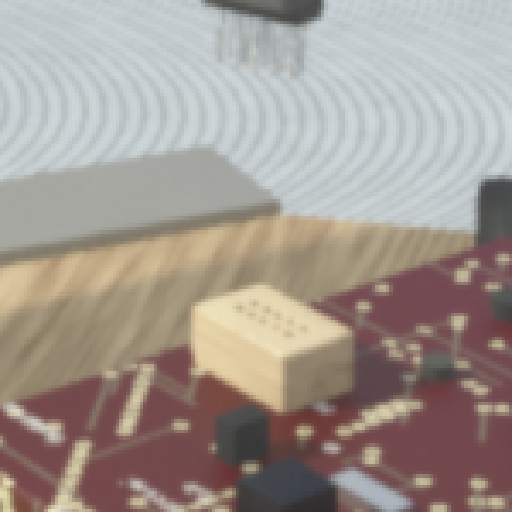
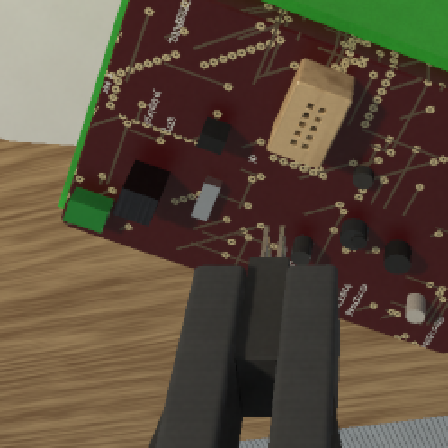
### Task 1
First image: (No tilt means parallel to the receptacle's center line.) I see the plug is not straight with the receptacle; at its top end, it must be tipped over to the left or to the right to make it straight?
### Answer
It must be tipped to the left.
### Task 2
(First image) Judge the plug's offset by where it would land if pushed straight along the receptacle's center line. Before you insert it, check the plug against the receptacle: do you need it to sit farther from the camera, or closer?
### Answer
Closer
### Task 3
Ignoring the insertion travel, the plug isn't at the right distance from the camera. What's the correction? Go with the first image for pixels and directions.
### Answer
Bring it closer to the camera.
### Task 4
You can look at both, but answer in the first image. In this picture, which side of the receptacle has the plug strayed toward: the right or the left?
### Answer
It has strayed toward the left.
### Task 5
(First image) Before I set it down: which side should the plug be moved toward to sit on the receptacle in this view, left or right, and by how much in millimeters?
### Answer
Right, 2 millimeters
